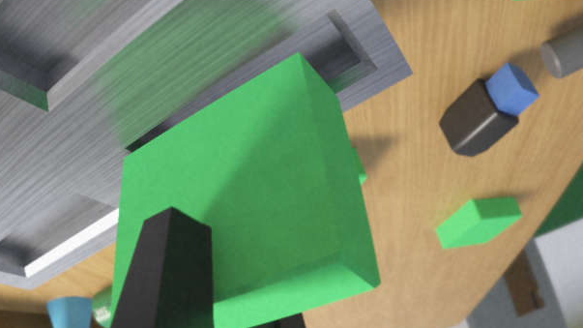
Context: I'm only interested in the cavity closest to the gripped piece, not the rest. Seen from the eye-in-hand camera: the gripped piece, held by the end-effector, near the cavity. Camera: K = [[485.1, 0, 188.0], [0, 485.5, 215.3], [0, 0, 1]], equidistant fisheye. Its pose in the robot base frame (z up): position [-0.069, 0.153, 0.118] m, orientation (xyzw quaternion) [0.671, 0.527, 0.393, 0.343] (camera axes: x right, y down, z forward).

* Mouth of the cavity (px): [250, 106]
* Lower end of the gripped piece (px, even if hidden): [224, 125]
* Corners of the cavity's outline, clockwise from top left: [139, 146], [329, 22], [365, 69], [190, 172]
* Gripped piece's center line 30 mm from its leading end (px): [232, 277]
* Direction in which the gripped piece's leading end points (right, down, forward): [0.00, -0.85, 0.53]
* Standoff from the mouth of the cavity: 2.5 mm
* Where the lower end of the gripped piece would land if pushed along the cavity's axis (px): [221, 114]
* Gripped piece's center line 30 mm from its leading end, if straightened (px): [263, 280]
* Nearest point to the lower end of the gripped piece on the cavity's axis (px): [253, 117]
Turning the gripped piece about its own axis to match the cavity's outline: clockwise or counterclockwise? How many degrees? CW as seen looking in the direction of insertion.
Clockwise, 1°
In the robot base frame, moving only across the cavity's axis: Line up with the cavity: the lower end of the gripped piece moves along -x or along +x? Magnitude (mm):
-x, 0.6 mm
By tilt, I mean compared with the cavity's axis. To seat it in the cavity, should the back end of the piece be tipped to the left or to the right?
right
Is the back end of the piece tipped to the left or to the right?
left
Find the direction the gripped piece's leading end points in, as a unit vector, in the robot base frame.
[0.10, 0.15, -0.98]
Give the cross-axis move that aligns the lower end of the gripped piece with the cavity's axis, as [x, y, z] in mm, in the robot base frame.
[-0.6, 5.4, 0.0]
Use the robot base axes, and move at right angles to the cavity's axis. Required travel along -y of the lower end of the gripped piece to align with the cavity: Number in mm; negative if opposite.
-5.4
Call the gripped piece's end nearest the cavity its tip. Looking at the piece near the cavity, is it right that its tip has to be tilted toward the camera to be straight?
Yes
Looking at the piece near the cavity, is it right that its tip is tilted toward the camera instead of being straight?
No
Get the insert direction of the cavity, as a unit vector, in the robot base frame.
[0.00, 0.00, -1.00]
